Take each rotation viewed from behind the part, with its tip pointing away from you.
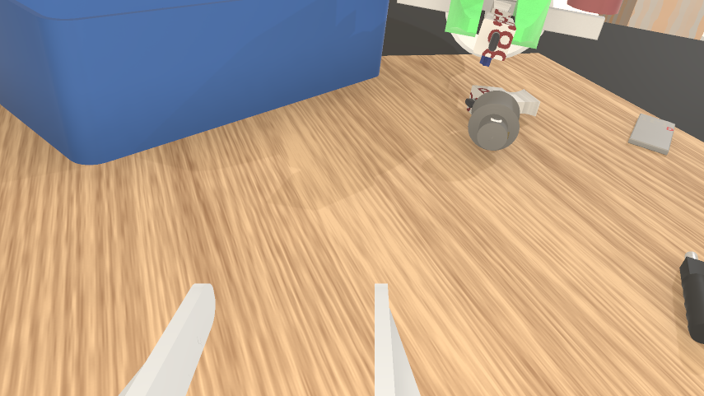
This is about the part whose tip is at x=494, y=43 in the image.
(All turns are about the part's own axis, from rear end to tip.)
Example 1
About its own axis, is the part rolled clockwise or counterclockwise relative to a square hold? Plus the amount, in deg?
5 deg counterclockwise
